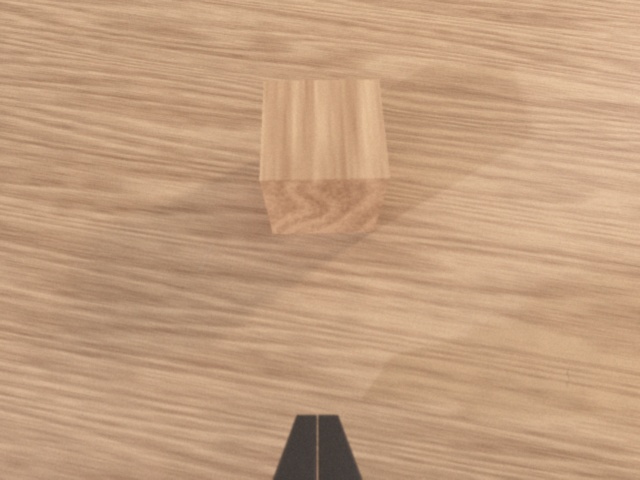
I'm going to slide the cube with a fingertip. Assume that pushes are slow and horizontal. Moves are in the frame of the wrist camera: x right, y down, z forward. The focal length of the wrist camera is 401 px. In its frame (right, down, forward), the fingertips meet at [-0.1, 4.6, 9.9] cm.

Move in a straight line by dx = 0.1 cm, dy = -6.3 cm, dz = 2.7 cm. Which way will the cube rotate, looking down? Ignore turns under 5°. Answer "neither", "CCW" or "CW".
neither

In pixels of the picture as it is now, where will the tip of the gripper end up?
[322, 187]

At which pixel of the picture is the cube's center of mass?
[322, 161]
